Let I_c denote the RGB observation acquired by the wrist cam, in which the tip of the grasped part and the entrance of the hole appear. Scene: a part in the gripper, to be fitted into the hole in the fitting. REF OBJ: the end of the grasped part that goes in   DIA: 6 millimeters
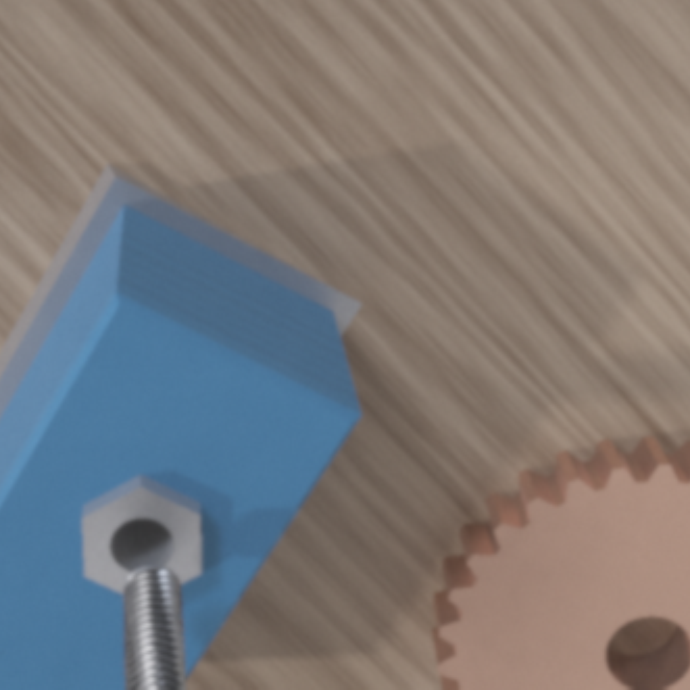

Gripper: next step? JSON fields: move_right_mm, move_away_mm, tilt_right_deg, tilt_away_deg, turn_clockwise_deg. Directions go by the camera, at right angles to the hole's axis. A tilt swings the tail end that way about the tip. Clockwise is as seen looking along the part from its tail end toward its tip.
{"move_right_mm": -1.2, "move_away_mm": -1.6, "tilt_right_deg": -2, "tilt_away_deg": -9, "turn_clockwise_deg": 0}

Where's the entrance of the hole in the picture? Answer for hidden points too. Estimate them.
(142, 546)

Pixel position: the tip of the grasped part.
(152, 585)

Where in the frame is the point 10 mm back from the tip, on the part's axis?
(154, 662)

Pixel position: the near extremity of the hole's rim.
(142, 518)

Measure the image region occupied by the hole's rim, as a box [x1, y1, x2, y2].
[109, 518, 174, 573]

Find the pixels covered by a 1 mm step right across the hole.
9.5

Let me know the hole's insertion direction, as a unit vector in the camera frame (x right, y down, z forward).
[-0.02, -0.30, 0.95]

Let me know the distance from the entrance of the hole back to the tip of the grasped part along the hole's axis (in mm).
4 mm

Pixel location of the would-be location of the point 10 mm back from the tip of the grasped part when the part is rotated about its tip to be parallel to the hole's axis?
(151, 650)

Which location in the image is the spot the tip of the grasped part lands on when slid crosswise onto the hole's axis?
(141, 571)

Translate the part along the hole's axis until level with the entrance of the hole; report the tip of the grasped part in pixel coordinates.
(152, 559)
